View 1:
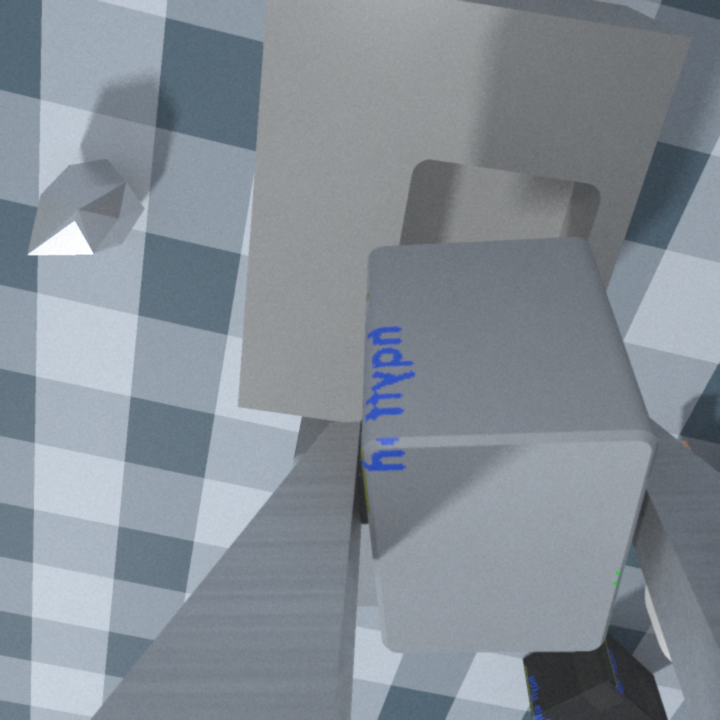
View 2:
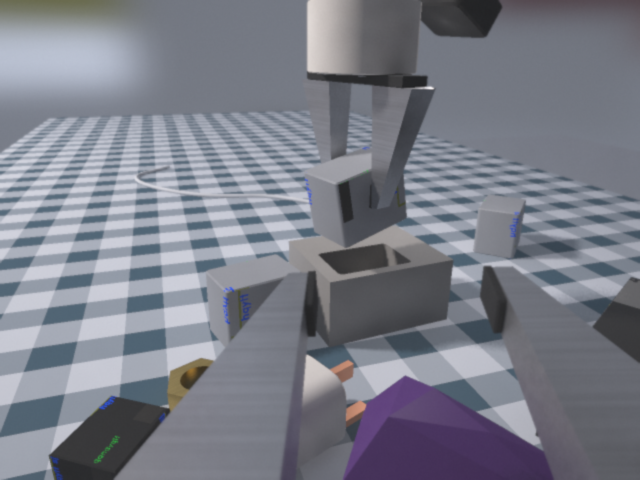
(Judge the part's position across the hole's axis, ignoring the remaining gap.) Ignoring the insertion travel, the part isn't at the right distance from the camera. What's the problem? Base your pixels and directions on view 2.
It's too far from the camera.
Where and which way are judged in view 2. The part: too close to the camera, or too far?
Too far
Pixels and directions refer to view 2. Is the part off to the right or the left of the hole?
It's off to the left.
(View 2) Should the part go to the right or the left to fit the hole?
It should go to the right.
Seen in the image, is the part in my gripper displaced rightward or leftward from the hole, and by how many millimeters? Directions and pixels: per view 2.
Leftward, 3.1 mm
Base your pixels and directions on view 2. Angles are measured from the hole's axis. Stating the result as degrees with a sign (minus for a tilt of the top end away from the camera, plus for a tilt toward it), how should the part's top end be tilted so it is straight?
-8°
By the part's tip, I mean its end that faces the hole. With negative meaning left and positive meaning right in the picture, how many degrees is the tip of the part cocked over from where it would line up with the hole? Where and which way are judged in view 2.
8°
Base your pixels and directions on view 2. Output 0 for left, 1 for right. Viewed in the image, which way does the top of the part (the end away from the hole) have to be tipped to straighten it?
1
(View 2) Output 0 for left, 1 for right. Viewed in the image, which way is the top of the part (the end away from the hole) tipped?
0
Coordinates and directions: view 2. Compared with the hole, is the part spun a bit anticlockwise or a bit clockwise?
anticlockwise
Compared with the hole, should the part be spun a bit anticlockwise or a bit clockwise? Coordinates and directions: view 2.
clockwise
